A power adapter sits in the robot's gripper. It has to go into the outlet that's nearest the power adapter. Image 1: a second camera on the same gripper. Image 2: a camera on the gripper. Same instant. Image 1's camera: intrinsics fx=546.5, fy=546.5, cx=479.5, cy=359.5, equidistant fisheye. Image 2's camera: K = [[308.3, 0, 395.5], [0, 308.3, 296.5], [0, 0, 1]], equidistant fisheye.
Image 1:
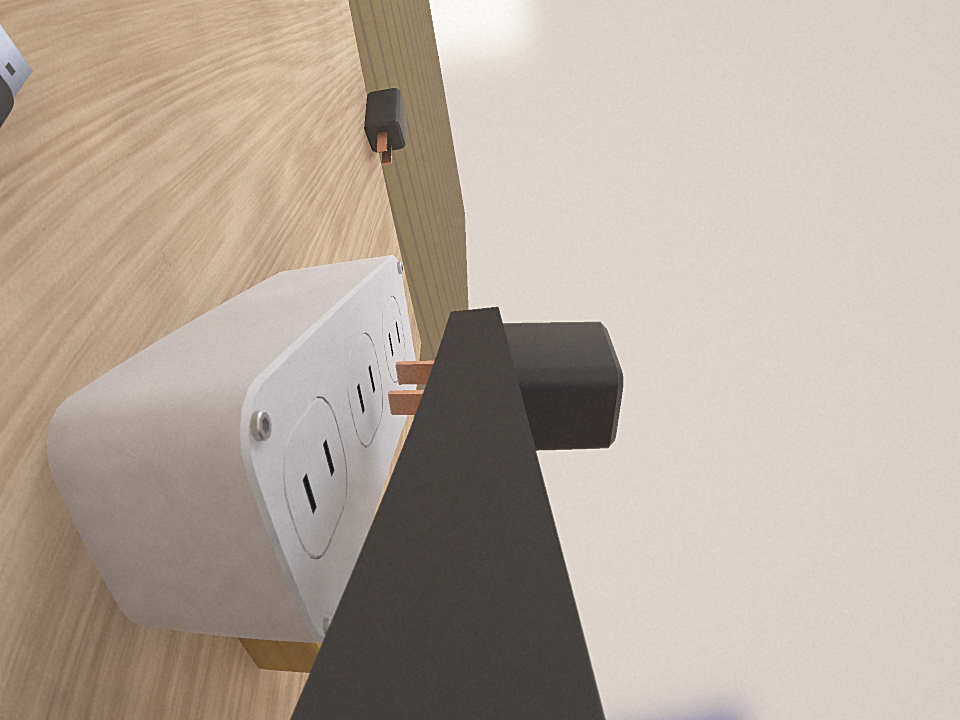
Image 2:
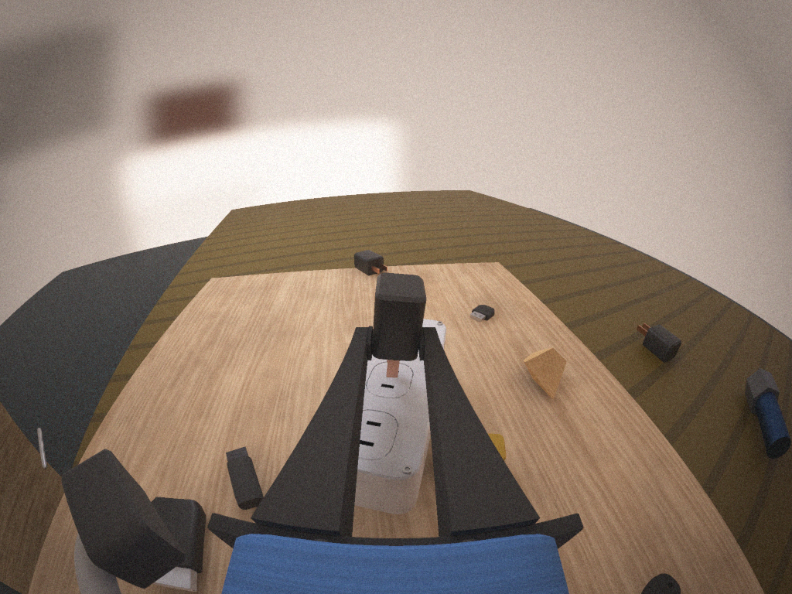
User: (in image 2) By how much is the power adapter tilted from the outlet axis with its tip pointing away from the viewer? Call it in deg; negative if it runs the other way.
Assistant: 1
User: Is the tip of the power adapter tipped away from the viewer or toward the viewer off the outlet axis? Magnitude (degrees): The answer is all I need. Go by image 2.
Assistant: 1° away
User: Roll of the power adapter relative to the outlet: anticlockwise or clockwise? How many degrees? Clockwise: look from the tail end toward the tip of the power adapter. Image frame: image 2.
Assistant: 13° anticlockwise
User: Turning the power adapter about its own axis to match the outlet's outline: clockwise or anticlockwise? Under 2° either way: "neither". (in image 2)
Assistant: clockwise
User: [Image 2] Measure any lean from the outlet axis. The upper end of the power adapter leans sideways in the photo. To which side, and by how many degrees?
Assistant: Right, 5°
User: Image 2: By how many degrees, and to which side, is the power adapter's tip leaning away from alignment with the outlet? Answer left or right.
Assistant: 5 degrees, left
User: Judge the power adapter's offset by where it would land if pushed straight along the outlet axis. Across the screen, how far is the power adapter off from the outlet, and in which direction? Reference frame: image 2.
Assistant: 1.1 mm to the right
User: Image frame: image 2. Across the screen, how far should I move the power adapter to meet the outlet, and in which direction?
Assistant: 1.1 mm to the left
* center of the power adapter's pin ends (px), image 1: [393, 387]
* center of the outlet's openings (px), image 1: [366, 388]
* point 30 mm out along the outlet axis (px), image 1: [486, 376]
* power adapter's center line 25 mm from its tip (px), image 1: [493, 385]
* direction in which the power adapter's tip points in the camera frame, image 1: [-1.00, 0.02, 0.03]
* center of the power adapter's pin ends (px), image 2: [391, 369]
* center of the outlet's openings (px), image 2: [390, 378]
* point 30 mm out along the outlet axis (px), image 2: [389, 336]
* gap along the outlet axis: 6.6 mm
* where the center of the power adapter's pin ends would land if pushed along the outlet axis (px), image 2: [392, 377]
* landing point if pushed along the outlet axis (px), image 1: [368, 389]
